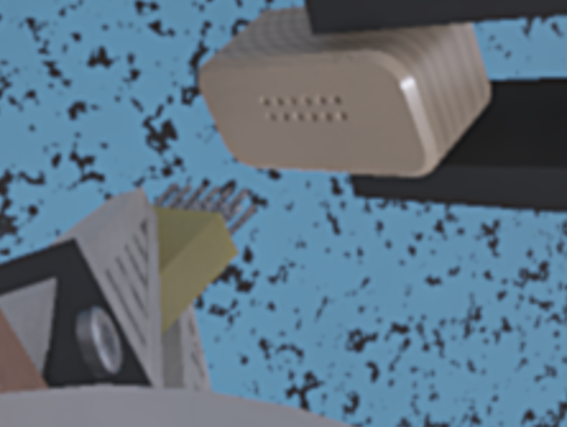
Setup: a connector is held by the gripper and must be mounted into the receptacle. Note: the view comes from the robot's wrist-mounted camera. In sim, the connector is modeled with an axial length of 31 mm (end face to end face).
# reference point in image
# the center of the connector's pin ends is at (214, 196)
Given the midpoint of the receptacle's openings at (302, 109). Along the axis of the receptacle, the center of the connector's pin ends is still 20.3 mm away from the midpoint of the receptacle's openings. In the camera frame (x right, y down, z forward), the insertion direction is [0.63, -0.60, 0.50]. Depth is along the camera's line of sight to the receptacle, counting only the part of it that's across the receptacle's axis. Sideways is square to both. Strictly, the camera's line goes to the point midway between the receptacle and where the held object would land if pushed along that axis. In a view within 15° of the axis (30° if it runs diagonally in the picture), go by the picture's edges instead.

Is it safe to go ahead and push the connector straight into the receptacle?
Yes. It's lined up and straight, so push it straight in.
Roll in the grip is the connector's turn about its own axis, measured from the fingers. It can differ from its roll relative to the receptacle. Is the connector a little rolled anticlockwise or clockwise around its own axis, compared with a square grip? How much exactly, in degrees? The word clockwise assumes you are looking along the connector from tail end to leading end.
3 degrees anticlockwise
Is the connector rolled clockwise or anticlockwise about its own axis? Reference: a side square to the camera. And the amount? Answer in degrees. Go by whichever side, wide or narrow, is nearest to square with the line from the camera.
33 degrees clockwise
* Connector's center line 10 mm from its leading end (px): (165, 244)
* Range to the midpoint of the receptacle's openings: 13.6 cm
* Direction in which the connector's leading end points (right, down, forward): [0.62, -0.60, 0.50]
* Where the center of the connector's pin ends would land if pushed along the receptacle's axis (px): (302, 108)
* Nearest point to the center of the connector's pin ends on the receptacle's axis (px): (214, 196)
